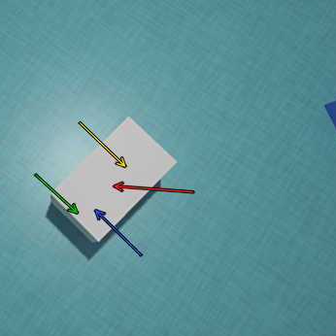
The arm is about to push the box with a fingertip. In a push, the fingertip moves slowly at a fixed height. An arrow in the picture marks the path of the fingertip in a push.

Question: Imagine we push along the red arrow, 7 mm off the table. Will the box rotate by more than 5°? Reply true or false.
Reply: true
